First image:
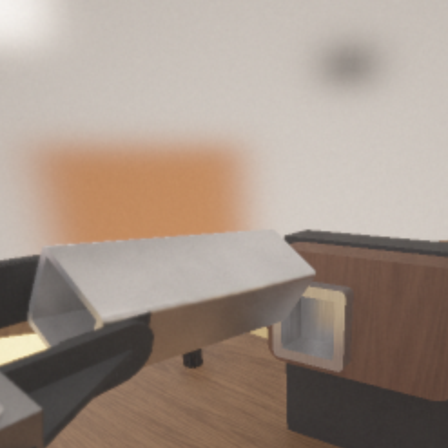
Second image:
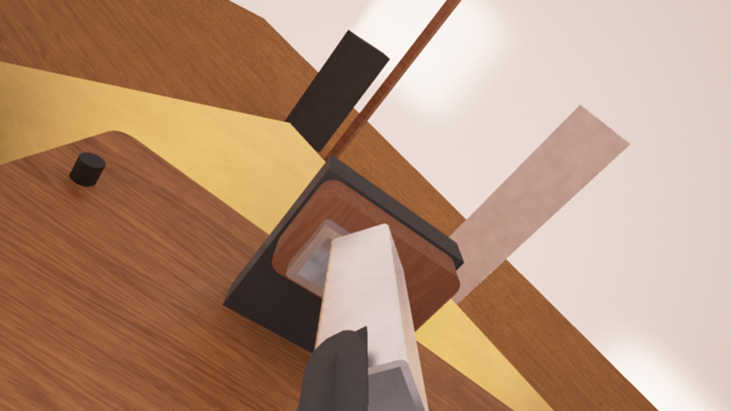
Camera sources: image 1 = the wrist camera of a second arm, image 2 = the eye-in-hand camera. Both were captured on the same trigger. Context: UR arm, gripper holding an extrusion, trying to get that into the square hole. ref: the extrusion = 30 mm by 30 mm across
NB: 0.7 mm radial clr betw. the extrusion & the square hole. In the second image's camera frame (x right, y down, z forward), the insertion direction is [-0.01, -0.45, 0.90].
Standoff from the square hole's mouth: 26 mm
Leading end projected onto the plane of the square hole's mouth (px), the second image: [367, 231]
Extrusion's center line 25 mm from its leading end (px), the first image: [239, 283]
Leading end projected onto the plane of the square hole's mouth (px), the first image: [307, 264]

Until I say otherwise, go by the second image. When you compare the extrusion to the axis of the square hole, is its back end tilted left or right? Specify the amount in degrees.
0.4 deg left

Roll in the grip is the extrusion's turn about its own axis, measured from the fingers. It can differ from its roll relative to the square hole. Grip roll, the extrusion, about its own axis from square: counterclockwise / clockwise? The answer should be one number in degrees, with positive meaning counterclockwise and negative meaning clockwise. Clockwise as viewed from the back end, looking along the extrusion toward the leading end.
-14.2

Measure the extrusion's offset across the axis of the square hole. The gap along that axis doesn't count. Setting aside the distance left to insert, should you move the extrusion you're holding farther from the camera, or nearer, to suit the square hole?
Farther
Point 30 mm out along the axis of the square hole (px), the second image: [330, 302]
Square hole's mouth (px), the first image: [306, 326]
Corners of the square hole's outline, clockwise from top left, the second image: [327, 237], [371, 265], [339, 299], [297, 273]

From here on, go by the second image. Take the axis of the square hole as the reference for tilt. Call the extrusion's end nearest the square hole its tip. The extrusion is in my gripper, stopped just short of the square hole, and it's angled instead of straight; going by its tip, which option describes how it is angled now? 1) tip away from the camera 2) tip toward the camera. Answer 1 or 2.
1

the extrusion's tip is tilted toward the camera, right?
no
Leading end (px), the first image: [277, 276]
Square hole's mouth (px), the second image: [334, 269]
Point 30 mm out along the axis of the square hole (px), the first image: [273, 345]
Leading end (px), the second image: [368, 257]

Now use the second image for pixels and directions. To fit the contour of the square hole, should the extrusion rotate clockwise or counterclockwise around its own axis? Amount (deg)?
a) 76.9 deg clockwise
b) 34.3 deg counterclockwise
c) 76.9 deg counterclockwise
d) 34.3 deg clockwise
b

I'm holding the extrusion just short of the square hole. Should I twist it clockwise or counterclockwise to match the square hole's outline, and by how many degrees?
Counterclockwise, 34.3 degrees.
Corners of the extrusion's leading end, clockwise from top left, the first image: [271, 226], [317, 273], [283, 322], [242, 278]

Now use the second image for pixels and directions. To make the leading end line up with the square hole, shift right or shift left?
Left

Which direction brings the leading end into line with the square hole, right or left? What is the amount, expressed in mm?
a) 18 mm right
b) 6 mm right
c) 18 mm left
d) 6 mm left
c
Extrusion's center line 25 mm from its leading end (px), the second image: [368, 282]
